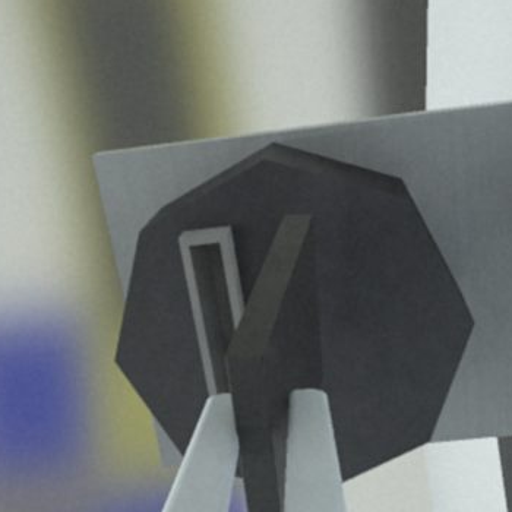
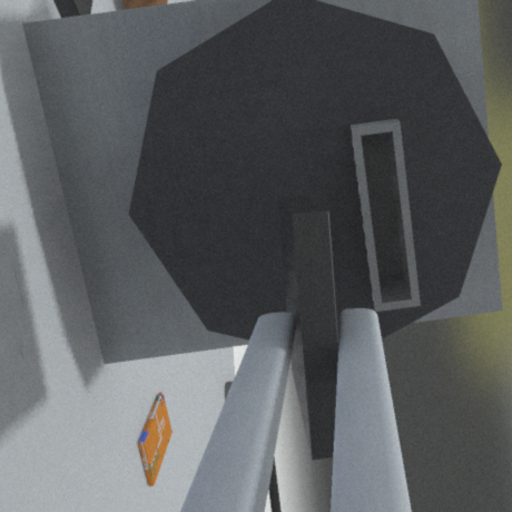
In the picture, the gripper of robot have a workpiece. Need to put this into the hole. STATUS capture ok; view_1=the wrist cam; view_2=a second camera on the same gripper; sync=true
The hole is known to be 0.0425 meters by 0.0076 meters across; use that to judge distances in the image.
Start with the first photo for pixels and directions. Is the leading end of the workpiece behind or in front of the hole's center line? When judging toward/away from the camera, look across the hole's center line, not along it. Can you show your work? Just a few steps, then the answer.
The first photo: leading end at (305, 299), hole at (219, 326)
The second photo: leading end at (297, 283), hole at (387, 220)
Let g be the gap along the axis, d the offset away from the first photo's camera, and s the offset to the right in the first photo
s ≈ 18.0 mm
In the first photo it looks -12.6 mm out along the axis: 0.39 g + 0.92 d - 0.11 s = -12.6
In the second photo it looks 7.6 mm out along the axis: 0.24 g - 0.81 d - 0.53 s = 7.6
Solving: g = 13.4 mm, d = -17.2 mm
Final answer: In front
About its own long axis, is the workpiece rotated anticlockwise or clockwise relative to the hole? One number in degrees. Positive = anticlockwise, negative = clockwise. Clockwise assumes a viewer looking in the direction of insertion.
-4
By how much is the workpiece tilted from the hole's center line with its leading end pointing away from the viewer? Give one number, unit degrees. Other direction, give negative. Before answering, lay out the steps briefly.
If it were straight, the workpiece would be seen about 19° from end-on
It's seen about 29° from end-on
Its rear end leans 29 - 19 = 10° away from the viewer, so its leading end points toward the viewer
Final answer: -10
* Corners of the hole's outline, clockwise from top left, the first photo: (188, 245), (219, 242), (247, 401), (218, 404)
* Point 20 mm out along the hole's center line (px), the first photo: (207, 359)
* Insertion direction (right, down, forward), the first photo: [0.03, -0.39, 0.92]
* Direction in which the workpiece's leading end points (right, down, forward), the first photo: [0.13, -0.52, 0.84]
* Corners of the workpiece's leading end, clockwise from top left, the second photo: (277, 197), (303, 195), (316, 367), (291, 370)
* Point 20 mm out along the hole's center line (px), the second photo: (393, 240)
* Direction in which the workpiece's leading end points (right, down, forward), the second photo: [-0.14, -0.13, 0.98]
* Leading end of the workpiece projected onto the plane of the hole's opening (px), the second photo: (299, 267)
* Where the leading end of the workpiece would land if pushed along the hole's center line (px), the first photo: (307, 281)
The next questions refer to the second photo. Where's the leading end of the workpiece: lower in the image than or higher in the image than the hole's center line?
Lower
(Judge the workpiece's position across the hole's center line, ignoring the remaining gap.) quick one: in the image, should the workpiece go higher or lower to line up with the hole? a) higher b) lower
a
